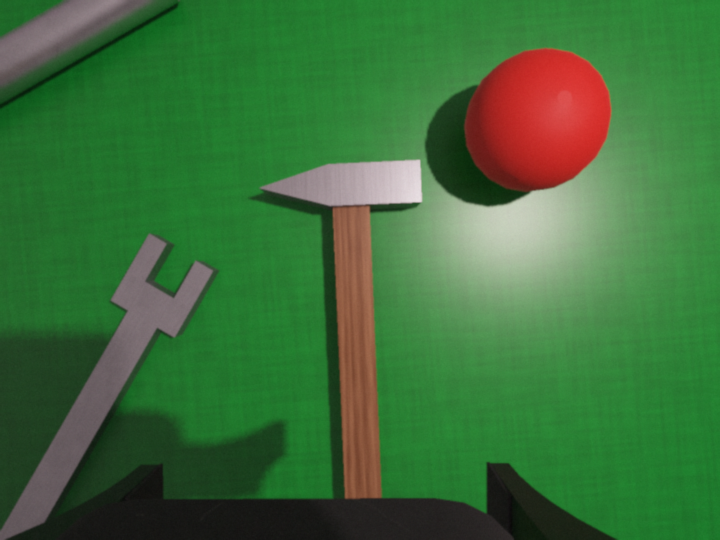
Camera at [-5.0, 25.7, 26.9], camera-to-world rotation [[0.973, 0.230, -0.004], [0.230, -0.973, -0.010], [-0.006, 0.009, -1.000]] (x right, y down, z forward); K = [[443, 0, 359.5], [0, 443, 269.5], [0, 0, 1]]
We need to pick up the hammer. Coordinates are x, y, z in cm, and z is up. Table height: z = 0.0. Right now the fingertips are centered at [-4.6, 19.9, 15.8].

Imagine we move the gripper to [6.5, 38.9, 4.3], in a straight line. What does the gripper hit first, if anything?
The ball

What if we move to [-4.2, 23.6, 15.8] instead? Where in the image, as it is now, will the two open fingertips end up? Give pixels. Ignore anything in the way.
[211, 354] and [535, 352]

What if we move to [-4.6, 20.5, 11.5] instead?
[223, 413] and [456, 412]

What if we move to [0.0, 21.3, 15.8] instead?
[352, 481] and [676, 480]
